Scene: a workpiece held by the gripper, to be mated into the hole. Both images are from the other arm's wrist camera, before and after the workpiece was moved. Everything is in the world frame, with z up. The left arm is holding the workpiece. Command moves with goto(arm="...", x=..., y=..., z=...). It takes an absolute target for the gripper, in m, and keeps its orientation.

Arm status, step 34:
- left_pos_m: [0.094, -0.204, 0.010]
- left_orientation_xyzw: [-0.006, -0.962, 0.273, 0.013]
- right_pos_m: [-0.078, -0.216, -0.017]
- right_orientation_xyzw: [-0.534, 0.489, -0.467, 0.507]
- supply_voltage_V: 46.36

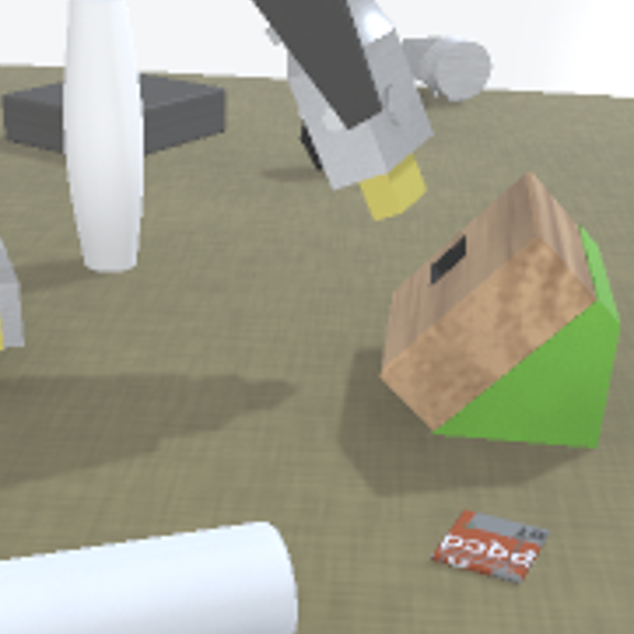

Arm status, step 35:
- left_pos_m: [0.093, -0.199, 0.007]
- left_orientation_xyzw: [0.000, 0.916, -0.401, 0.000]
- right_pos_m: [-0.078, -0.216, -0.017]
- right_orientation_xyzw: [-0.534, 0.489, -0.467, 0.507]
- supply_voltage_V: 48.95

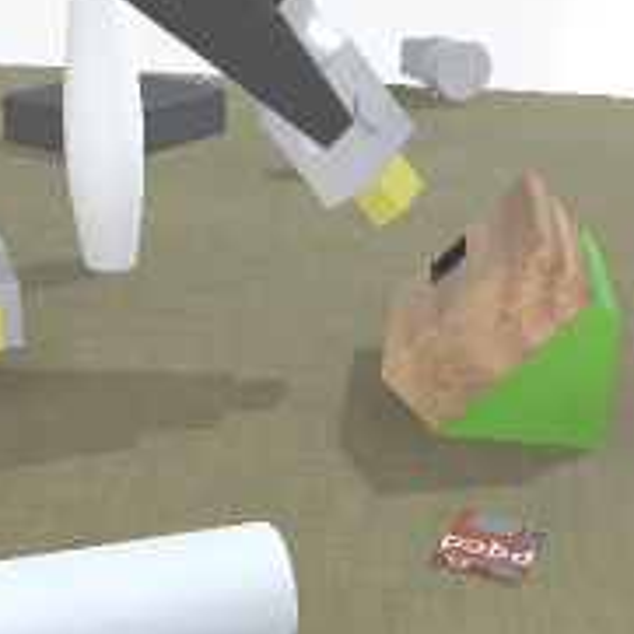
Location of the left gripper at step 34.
[0.094, -0.204, 0.010]

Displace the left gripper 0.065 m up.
goto(arm="left", x=0.093, y=-0.199, z=0.072)
